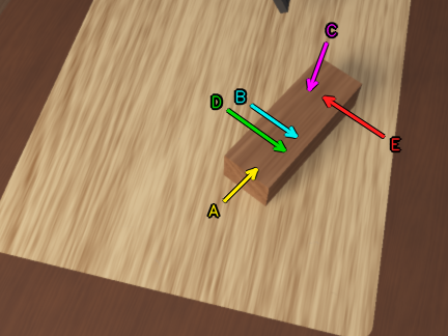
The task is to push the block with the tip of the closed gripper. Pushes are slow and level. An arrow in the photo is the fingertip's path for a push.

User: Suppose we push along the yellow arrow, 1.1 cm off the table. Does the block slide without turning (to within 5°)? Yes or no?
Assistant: Yes
